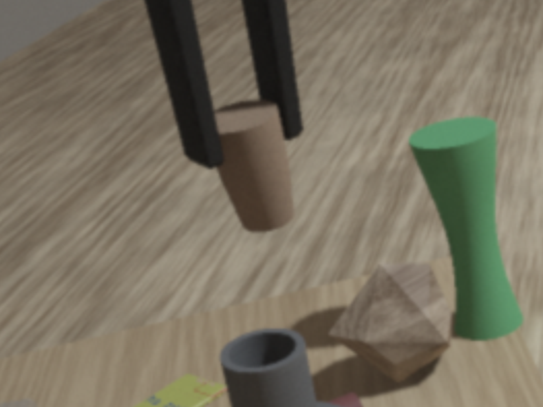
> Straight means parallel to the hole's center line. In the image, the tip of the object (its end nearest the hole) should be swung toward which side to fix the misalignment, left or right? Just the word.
left
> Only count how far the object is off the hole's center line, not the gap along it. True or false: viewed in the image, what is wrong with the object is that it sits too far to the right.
True
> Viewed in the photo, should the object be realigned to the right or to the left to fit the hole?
Left
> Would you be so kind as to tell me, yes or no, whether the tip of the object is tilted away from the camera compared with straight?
Yes
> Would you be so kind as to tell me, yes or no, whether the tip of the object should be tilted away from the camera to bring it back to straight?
No
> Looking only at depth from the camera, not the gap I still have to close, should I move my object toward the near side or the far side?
Toward the near side.
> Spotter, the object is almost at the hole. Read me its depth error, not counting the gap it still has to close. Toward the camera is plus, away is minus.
-4.7 mm
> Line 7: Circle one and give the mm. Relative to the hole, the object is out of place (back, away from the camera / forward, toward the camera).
Back, away from the camera, 4.7 mm
